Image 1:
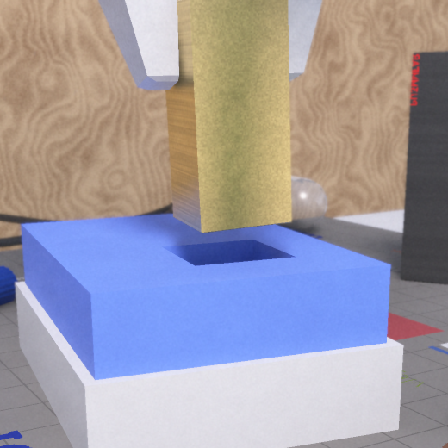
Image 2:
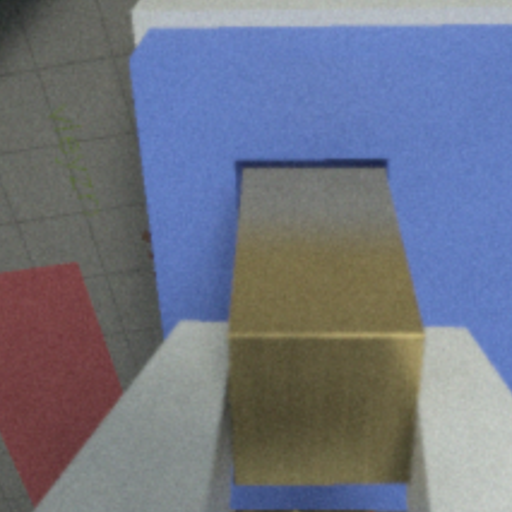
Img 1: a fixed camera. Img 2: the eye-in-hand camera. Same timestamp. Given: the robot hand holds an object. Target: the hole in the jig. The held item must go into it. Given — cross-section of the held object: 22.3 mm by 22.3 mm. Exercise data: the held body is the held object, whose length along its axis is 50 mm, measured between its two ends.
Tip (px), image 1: [230, 220]
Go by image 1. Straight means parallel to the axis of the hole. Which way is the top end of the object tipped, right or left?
It's tipped left.
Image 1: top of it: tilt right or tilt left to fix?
right
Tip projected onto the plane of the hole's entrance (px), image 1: [230, 254]
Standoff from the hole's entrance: 8.5 mm
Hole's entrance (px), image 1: [226, 251]
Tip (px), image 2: [313, 231]
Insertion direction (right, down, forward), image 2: [0.03, -0.56, 0.82]
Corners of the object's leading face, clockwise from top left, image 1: [173, 217], [256, 208], [291, 222], [201, 233]
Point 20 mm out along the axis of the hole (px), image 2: [309, 286]
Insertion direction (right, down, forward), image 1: [0.02, 0.96, 0.28]
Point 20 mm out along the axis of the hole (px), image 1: [226, 170]
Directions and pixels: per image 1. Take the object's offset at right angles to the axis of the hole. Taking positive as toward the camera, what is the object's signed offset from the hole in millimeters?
+3.6 mm
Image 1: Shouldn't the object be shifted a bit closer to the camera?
No
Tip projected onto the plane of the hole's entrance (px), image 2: [314, 209]
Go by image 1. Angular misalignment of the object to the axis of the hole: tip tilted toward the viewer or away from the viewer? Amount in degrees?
Away, 2.0°
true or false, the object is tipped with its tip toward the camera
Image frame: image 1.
false
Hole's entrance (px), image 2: [312, 229]
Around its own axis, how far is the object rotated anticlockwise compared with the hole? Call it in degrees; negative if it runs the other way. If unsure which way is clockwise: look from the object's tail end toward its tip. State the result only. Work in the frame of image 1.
-1.6
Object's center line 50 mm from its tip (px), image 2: [324, 414]
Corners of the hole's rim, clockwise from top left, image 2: [234, 159], [388, 158], [384, 293], [242, 293]
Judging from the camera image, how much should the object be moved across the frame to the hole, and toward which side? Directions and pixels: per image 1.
1.0 mm toward the left
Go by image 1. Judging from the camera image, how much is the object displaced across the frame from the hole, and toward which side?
1.0 mm toward the right
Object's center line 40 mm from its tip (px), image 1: [223, 46]
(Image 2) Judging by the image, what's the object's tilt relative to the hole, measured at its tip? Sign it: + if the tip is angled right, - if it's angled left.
-2.7°
